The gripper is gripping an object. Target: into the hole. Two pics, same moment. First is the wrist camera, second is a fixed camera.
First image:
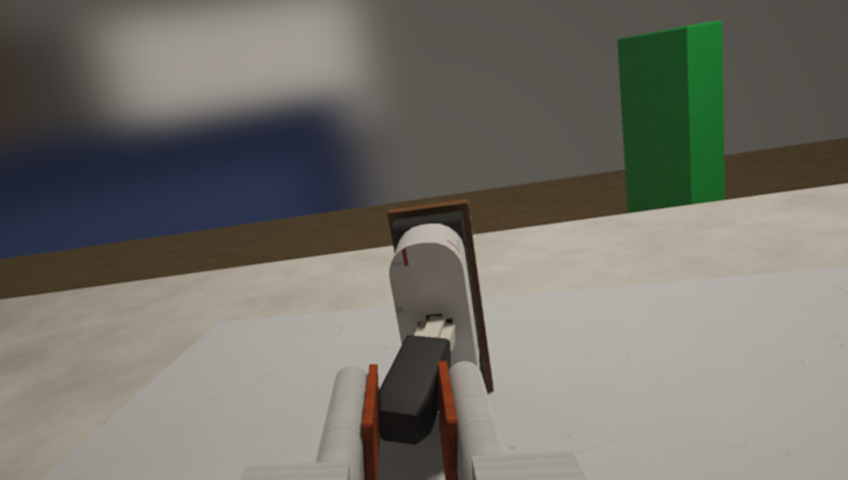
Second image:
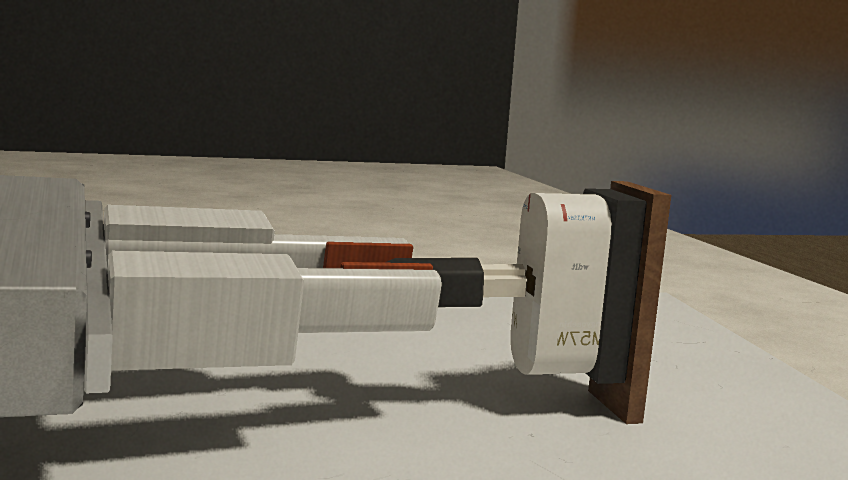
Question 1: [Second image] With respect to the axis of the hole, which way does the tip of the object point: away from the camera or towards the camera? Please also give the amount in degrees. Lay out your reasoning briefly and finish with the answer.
If it were straight, the object would be seen about 69° from end-on
It's seen about 79° from end-on
Its rear end leans 79 - 69 = 10° away from the camera, so its tip points towards the camera
Final answer: 10 deg towards
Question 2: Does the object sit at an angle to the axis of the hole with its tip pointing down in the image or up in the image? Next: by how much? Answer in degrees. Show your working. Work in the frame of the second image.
Tip at [523, 281]
20 mm back along its center line: [466, 282]
If it were straight, that would be at [468, 281]
The difference has a component of 0.6 px down in the image
At about 2.92 px/mm, that's 0.6 / 2.92 = 0.2 mm
Its rear end leans asin(0.2 / 20) = 1° that way, so its tip points up in the image
Final answer: 1 deg up
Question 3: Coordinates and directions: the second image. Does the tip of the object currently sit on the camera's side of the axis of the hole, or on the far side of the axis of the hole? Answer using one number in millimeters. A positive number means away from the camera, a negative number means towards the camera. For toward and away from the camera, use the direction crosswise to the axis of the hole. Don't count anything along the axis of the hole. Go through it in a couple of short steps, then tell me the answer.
The second image: tip at [523, 281], hole at [528, 282]
The first image: tip at [438, 330], hole at [436, 329]
Let g be the gap along the axis, d the offset away from the second image's camera, and s the offset downward in the second image
s ≈ -0.4 mm
In the second image it looks 1.9 mm out along the axis: 0.93 g + 0.37 d = 1.9
In the first image it looks 0.8 mm across the axis (right is positive): -0.87 d + 0.5 s = 0.8
Solving: g = 2.5 mm, d = -1.1 mm
Final answer: -1.1
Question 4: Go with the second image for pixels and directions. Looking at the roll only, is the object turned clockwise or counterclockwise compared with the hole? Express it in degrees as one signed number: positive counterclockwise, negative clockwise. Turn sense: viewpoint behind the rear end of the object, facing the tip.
-8
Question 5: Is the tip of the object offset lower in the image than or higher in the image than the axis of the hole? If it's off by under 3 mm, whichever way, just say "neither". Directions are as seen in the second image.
neither
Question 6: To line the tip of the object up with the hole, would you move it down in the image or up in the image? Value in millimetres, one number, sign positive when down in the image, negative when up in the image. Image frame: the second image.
0.4
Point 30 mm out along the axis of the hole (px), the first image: [430, 374]
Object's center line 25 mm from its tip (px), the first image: [421, 372]
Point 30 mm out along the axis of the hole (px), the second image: [446, 282]
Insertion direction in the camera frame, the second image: [0.97, 0.01, 0.26]
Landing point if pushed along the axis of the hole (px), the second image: [529, 281]
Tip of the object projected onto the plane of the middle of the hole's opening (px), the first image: [438, 327]
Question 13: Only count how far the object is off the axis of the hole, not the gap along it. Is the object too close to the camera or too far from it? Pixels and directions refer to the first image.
Too close
